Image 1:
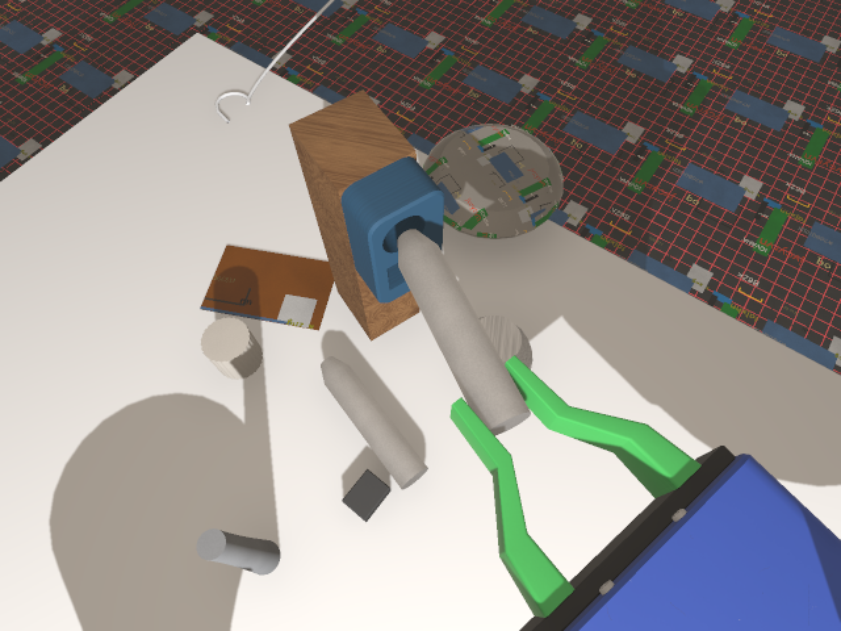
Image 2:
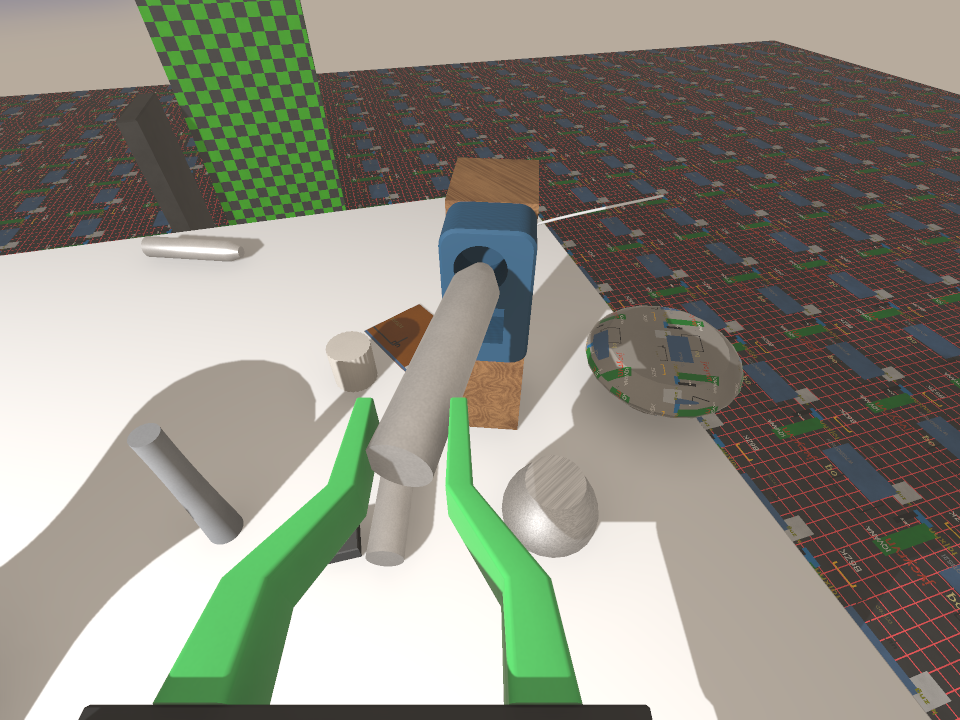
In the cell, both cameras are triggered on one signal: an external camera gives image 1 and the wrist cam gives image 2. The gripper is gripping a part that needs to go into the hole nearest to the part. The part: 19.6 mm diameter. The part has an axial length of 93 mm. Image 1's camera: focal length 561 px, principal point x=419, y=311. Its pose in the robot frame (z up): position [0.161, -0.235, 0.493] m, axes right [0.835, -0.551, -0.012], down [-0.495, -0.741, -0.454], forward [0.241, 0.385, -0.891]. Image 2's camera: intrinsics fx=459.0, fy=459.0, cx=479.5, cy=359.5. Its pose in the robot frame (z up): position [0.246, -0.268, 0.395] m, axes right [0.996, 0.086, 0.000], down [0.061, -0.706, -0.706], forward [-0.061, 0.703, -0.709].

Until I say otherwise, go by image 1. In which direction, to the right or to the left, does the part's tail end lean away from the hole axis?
Left
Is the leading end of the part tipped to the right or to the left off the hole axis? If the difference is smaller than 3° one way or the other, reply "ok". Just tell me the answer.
Right
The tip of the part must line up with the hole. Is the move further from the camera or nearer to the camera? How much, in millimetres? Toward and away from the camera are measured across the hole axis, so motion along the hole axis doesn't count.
Nearer, 0.4 mm
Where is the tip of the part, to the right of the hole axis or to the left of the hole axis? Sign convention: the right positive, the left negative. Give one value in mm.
0.8
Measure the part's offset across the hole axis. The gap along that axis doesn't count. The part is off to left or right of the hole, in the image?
Right
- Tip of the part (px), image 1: x=408, y=236
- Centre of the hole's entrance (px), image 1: x=404, y=234
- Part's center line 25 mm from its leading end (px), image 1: x=431, y=281
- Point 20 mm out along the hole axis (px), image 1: x=429, y=266
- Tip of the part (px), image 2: x=482, y=273
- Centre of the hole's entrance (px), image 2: x=480, y=270
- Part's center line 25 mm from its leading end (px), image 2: x=465, y=311
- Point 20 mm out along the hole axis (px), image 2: x=475, y=300
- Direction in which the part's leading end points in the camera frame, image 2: [0.25, -0.69, 0.68]
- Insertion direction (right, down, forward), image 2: [0.09, -0.71, 0.70]
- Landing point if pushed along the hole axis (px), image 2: x=482, y=270
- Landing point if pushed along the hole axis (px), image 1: x=405, y=233
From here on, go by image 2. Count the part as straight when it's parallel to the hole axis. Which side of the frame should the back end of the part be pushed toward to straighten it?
Right
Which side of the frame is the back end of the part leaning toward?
Left
